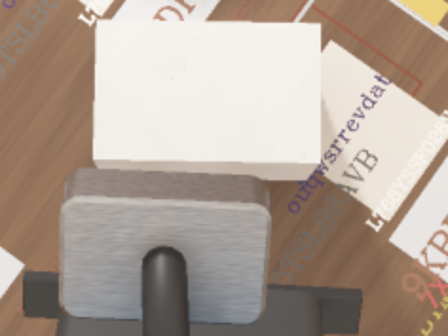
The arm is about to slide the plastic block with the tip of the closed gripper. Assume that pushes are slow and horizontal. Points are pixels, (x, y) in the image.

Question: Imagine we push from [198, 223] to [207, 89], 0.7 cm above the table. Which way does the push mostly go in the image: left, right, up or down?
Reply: up

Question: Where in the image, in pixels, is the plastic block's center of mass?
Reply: [206, 104]

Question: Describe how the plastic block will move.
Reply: It slides along with almost no turn.
